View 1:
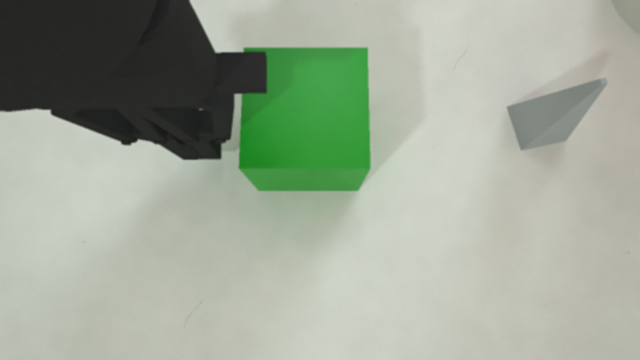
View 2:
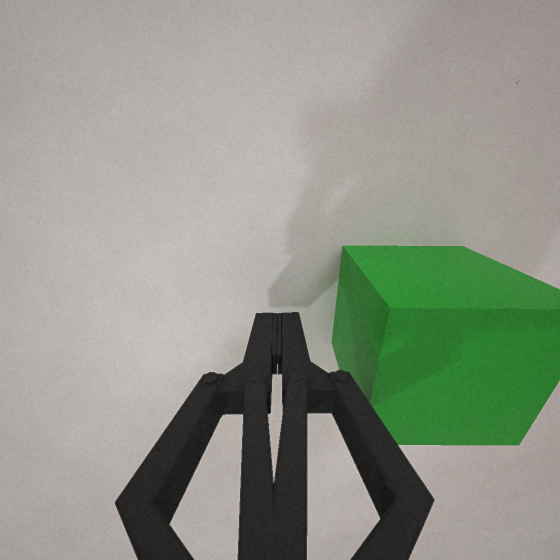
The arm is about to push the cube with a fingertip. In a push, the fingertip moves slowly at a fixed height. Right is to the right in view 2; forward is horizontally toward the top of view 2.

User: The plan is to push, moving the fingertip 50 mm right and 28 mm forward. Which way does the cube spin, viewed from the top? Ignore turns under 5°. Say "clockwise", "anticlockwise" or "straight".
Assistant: clockwise

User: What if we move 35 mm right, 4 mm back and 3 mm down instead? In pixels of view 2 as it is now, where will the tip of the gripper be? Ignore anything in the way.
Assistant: (344, 325)

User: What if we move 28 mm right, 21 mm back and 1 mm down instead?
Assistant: (329, 353)

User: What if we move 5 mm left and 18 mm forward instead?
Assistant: (266, 290)
